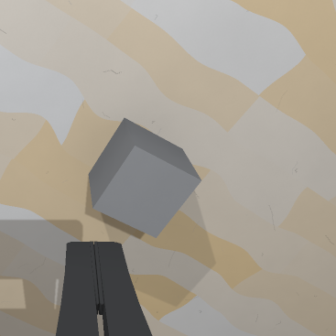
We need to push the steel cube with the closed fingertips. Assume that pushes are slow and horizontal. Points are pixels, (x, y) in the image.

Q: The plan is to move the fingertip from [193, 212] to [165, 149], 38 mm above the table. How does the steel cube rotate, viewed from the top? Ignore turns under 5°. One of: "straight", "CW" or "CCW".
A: CCW
